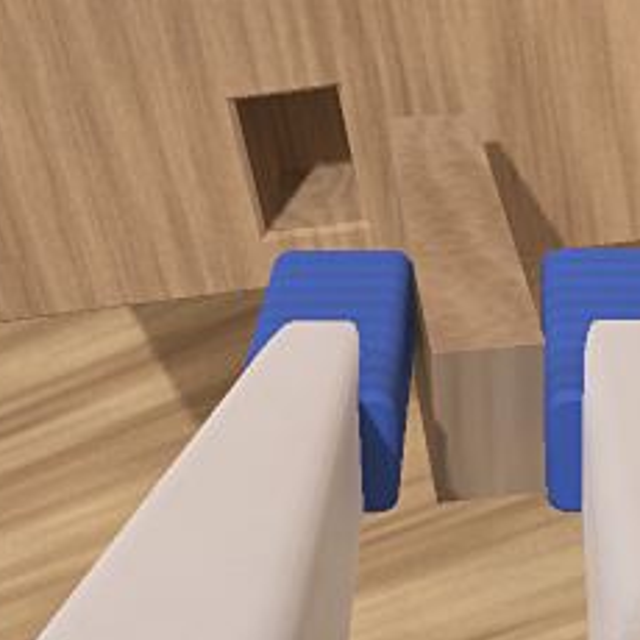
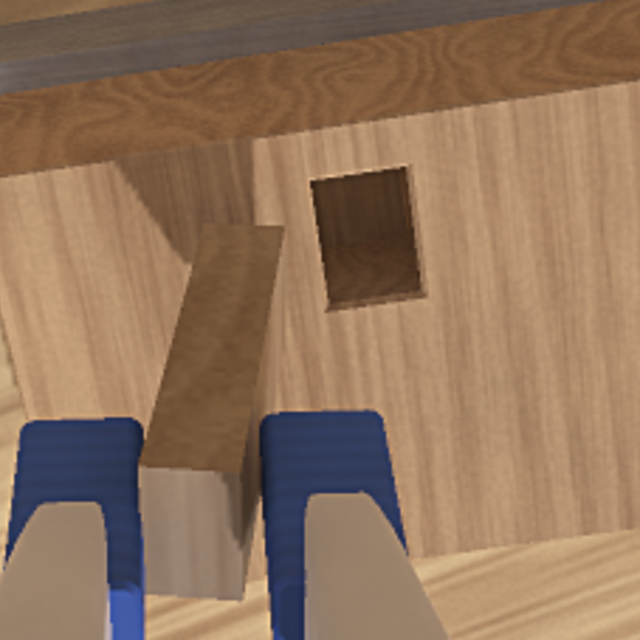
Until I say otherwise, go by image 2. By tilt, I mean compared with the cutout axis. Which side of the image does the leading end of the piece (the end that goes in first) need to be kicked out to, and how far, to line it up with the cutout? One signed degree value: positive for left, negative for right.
8°
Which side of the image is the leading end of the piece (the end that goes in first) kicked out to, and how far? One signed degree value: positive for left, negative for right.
-8°
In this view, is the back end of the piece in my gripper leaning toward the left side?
Yes
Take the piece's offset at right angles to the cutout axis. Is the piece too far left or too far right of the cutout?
left
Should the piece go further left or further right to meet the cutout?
right
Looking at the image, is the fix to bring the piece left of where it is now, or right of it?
The fix is to bring it right.
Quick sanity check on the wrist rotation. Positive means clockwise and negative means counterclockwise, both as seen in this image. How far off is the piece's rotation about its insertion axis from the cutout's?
8°
